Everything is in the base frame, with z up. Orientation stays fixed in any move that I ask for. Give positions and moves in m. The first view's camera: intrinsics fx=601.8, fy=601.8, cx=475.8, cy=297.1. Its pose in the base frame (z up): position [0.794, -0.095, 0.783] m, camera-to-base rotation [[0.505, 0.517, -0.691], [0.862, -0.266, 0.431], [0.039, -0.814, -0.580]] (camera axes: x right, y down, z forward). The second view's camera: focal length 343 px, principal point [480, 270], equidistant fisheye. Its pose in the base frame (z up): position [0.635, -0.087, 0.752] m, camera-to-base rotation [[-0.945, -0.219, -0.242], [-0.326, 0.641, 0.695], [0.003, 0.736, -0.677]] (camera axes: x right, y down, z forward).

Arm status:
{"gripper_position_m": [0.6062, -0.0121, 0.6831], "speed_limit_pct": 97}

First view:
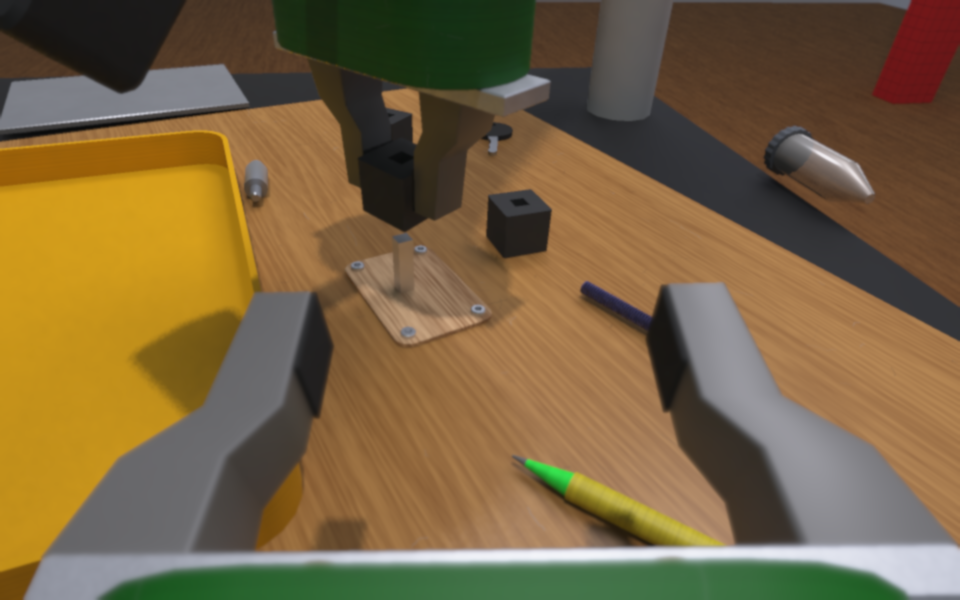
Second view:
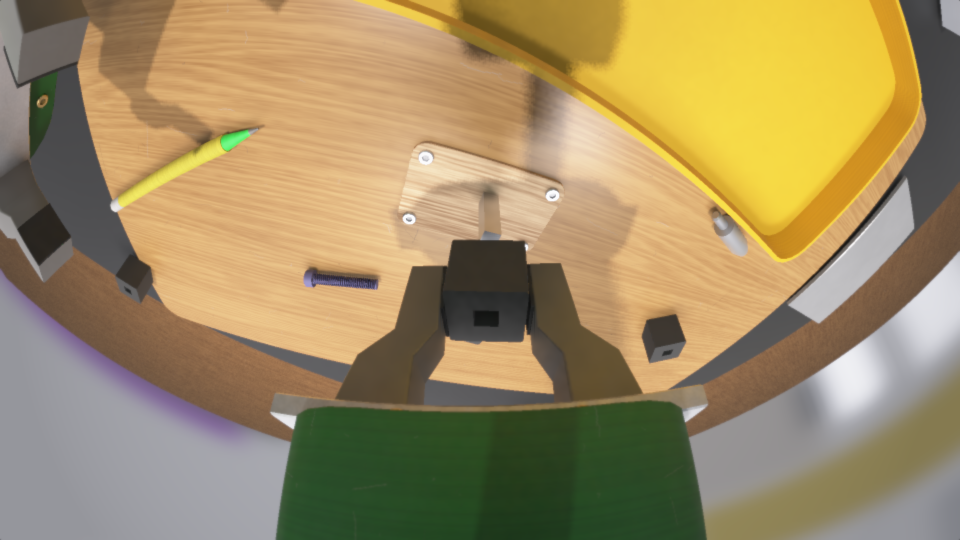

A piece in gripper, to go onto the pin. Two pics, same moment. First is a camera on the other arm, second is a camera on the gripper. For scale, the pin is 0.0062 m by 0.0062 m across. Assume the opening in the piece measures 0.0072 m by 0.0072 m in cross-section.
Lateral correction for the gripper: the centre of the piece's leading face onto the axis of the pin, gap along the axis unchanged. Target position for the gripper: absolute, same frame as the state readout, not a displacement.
[0.6058, -0.0130, 0.6831]

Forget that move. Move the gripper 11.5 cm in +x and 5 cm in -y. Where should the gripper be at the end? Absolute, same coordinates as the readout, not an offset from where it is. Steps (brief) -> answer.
Now at [0.6062, -0.0121, 0.6831]
Move by [0.1150, -0.0500, 0.0000]
x: 0.6062 + 0.1150 = 0.7212
y: -0.0121 - 0.0500 = -0.0621
z: 0.6831 + 0.0000 = 0.6831
=> [0.7212, -0.0621, 0.6831]
